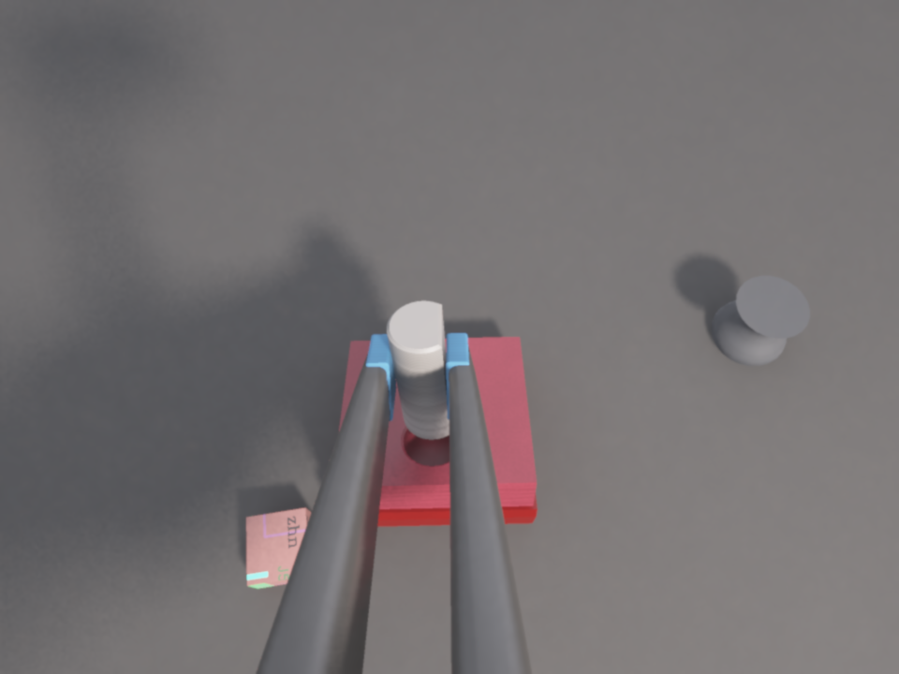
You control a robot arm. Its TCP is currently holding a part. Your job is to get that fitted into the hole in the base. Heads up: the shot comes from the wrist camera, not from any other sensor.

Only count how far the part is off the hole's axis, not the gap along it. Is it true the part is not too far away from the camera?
No
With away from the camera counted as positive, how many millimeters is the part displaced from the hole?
3 mm
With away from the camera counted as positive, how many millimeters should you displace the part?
-3 mm
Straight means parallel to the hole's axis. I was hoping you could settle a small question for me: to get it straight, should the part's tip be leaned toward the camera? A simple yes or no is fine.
Yes
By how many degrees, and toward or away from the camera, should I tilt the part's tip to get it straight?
2 degrees, toward the camera.
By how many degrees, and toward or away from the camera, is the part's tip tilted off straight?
2 degrees, away from the camera.
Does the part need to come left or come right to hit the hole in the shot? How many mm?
Left, 1 mm
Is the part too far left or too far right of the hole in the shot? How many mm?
Right, 1 mm
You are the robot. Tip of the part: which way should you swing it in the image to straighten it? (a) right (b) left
b
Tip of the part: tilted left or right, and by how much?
Right by 2°
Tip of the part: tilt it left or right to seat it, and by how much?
Left by 2°
